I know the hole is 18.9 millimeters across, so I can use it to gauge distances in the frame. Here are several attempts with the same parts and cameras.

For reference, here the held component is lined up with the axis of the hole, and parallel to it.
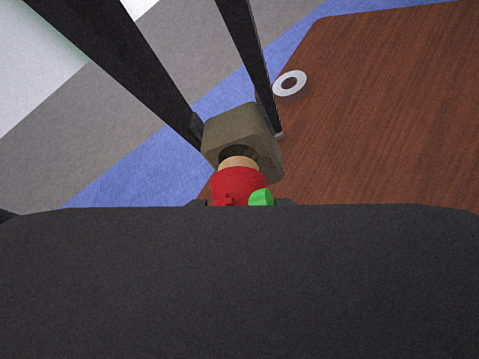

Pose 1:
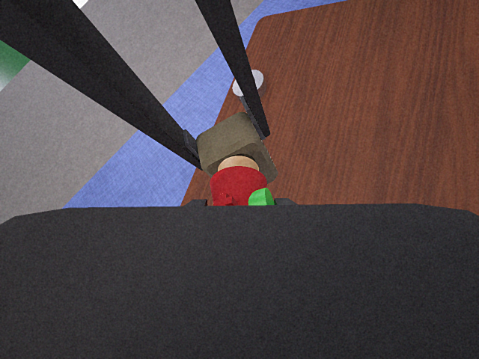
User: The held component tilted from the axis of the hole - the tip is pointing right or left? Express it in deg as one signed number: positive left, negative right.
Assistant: -14
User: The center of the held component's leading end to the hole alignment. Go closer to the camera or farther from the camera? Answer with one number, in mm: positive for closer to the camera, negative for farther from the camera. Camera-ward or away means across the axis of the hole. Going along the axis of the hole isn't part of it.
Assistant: -8
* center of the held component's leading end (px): (238, 169)

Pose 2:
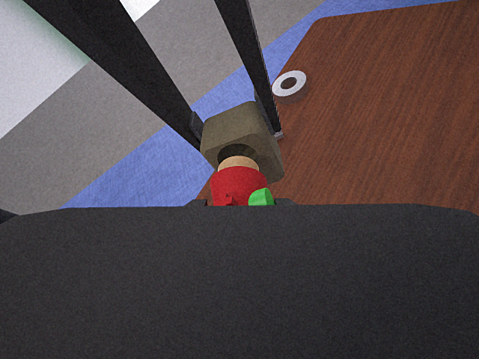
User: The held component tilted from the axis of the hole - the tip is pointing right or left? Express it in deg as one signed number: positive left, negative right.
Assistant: 0
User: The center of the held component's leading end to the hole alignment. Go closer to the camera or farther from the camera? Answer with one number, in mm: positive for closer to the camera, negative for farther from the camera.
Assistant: 0
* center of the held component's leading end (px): (238, 169)

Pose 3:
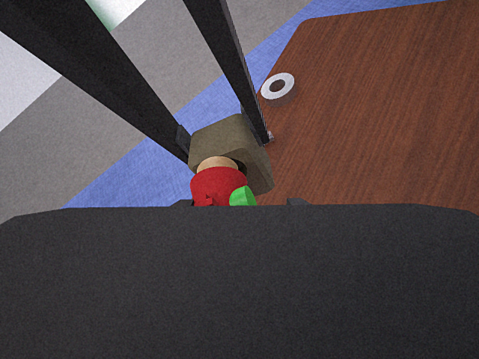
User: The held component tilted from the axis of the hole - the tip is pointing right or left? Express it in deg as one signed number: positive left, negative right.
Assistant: 4
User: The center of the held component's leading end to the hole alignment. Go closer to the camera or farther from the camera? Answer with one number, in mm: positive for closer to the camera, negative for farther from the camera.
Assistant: -3
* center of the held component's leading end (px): (217, 170)

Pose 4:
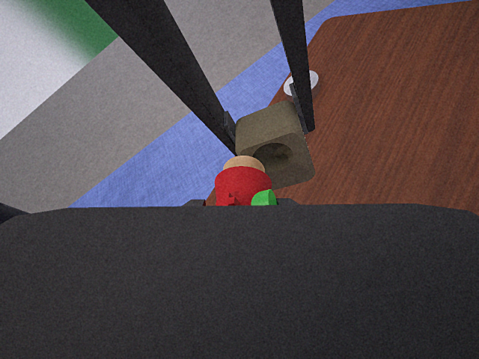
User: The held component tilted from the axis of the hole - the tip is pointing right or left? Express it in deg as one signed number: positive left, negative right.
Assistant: -4
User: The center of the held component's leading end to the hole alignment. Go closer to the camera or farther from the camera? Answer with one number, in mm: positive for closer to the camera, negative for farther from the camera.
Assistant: -2
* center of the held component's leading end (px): (243, 169)

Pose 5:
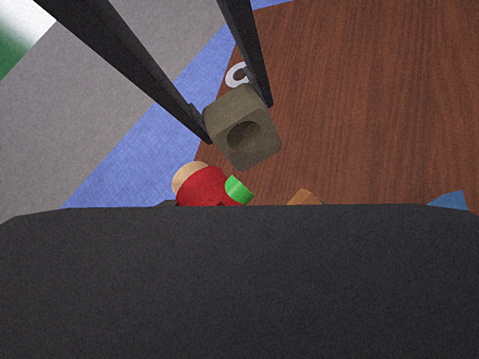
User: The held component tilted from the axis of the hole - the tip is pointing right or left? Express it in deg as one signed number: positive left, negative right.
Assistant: 22
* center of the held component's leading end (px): (189, 177)

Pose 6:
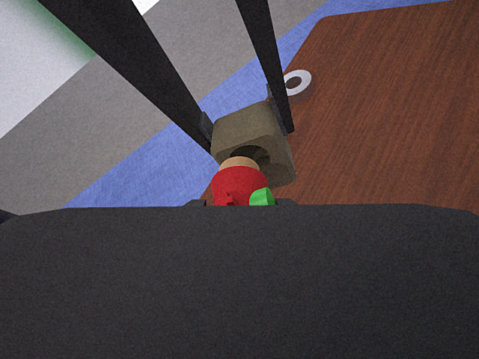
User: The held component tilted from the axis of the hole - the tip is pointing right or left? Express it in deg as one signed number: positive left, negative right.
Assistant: 0
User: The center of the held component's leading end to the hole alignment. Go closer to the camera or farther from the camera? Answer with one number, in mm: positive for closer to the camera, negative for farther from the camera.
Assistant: 3
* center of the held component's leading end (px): (239, 170)

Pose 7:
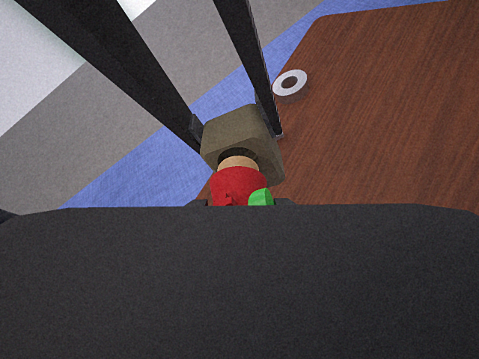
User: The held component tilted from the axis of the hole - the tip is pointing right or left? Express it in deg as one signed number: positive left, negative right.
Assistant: 0
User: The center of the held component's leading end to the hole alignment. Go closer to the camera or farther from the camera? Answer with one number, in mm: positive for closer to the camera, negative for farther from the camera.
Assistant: 0
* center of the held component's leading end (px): (238, 169)
